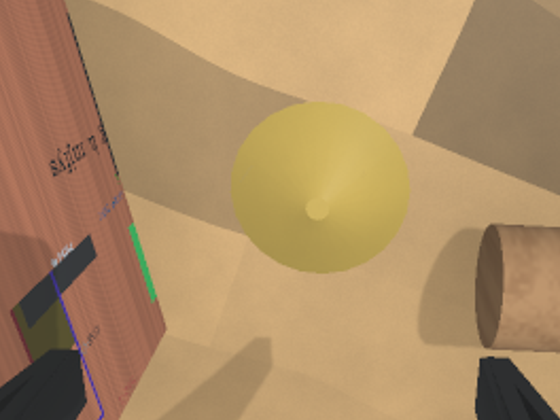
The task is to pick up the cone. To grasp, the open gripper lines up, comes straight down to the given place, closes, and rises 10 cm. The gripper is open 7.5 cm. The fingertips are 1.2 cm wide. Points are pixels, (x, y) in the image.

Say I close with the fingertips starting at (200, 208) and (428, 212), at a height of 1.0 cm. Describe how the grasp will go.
It slips out of the fingers as they lift.
